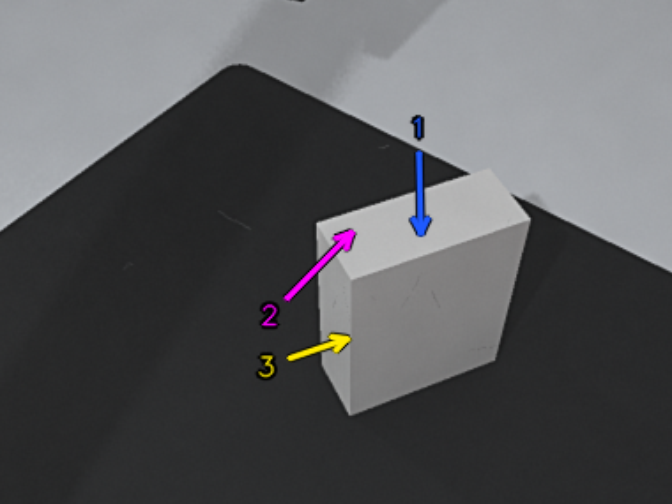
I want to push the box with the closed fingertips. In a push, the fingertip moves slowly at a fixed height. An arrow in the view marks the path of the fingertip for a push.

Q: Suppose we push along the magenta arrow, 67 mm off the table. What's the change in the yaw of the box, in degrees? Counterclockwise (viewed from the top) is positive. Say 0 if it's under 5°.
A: -31
